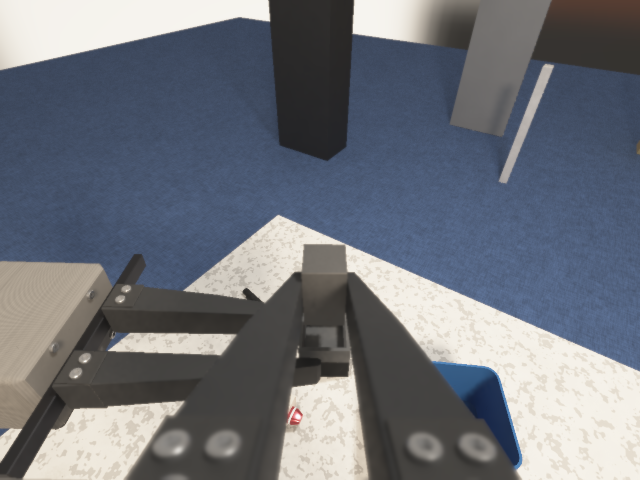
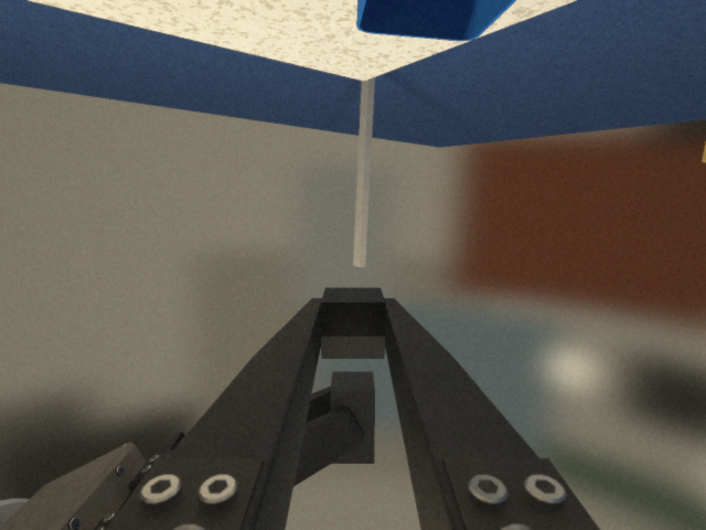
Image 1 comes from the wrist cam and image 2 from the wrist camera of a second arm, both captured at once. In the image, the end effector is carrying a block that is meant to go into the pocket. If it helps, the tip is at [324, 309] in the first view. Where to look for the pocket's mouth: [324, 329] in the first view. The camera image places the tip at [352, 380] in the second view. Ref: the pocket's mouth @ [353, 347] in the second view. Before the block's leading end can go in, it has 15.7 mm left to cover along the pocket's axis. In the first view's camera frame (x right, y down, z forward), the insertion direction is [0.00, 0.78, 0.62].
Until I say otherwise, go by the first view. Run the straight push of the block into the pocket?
Yes. It's lined up and straight, so guide it straight in.
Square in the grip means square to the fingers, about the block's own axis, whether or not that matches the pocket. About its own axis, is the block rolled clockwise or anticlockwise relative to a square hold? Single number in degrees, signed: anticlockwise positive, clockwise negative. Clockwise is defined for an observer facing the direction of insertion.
0
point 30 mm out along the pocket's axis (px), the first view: [324, 289]
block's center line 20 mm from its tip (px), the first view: [324, 281]
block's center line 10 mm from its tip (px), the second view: [352, 401]
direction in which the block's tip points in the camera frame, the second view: [0.00, -0.99, -0.16]
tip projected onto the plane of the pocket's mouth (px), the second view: [352, 347]
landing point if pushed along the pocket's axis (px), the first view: [324, 329]
